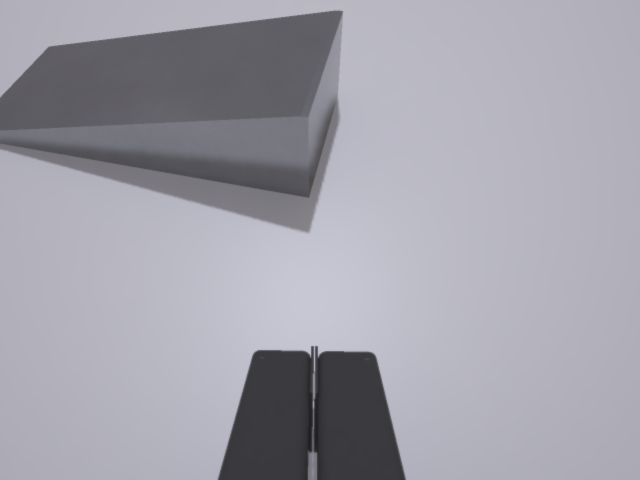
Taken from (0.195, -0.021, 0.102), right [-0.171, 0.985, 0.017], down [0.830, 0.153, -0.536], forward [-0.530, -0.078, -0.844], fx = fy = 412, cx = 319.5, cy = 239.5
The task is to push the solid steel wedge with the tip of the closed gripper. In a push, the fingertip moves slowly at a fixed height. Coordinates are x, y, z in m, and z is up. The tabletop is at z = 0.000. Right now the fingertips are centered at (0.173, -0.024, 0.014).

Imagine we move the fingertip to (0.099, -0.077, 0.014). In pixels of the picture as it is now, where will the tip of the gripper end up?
(190, 106)

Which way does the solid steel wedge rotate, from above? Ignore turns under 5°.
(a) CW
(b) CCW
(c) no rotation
c

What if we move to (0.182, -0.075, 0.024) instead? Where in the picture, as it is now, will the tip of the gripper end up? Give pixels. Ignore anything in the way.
(40, 361)

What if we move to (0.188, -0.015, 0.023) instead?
(354, 457)
